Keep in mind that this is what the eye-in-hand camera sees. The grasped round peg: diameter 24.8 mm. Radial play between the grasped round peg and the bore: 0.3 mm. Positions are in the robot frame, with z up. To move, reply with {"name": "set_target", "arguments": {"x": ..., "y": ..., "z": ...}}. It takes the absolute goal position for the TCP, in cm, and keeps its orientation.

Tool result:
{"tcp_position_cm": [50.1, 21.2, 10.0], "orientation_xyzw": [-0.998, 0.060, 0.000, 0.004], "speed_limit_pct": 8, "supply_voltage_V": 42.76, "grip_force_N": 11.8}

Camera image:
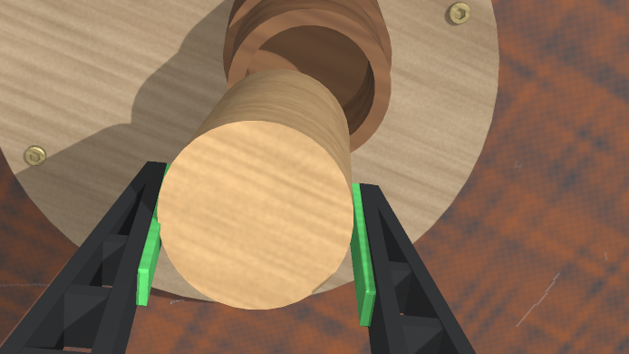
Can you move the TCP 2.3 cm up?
{"name": "set_target", "arguments": {"x": 50.1, "y": 21.2, "z": 12.3}}
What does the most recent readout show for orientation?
[-0.998, 0.060, 0.000, 0.004]
